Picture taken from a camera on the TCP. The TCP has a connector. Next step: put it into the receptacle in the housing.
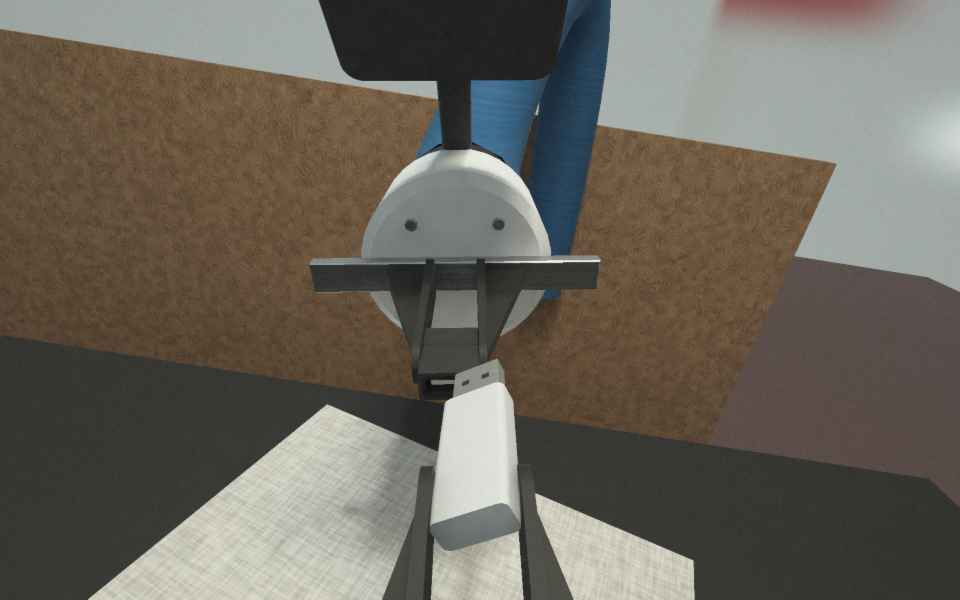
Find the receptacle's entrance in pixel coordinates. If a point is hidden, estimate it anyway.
[449, 386]
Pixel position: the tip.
[479, 372]
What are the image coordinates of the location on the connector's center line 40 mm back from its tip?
[475, 501]
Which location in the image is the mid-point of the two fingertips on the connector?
[475, 470]
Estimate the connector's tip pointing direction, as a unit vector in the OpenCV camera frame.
[0.02, -0.43, 0.90]
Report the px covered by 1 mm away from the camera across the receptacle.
2.9
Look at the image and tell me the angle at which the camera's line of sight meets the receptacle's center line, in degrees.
38.9 deg
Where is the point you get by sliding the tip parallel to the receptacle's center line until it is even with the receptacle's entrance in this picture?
[479, 366]
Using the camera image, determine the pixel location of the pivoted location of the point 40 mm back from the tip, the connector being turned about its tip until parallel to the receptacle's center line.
[483, 508]
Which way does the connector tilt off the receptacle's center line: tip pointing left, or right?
Right
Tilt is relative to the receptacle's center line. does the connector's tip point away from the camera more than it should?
yes
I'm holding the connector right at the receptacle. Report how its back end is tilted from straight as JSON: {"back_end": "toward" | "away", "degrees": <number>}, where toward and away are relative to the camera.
{"back_end": "toward", "degrees": 2.4}
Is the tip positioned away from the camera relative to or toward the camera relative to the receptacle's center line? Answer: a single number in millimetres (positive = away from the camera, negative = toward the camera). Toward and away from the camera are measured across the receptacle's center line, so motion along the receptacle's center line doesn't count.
-6.8
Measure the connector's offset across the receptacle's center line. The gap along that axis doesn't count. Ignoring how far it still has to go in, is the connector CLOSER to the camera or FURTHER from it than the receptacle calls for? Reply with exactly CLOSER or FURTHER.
CLOSER
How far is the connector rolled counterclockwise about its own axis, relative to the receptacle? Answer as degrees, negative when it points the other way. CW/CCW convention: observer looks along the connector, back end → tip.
24.6
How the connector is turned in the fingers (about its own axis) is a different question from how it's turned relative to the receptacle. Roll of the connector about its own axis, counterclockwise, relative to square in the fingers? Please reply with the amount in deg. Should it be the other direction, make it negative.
24.6
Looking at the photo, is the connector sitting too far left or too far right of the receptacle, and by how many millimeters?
Too far right, 8.0 mm
